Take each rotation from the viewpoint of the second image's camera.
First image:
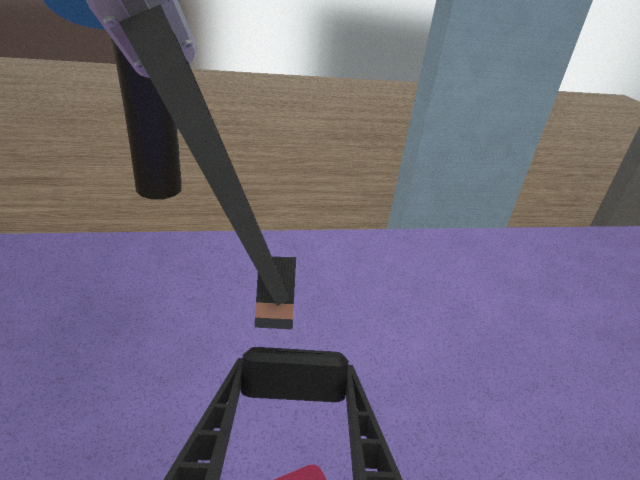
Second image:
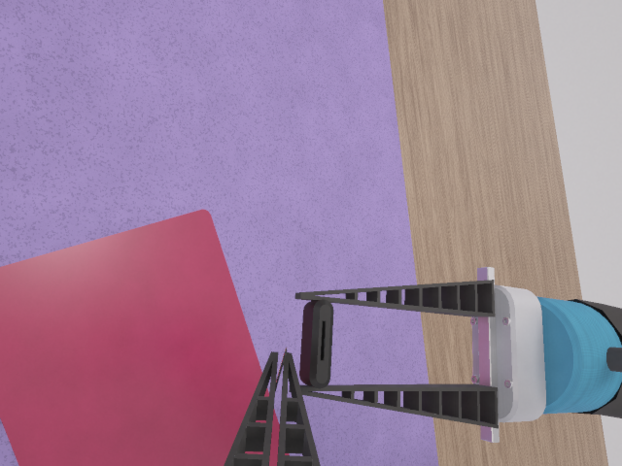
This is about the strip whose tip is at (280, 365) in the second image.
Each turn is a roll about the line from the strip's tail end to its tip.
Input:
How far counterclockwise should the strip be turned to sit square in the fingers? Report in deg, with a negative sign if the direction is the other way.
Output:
12
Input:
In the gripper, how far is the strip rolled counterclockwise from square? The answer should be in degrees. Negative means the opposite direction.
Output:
-12
